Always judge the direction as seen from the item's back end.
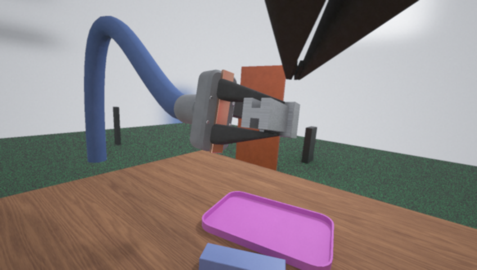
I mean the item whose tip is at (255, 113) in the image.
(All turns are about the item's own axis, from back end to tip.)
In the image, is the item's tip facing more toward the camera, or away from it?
Toward

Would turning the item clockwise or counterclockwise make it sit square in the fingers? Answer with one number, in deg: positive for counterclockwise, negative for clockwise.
3
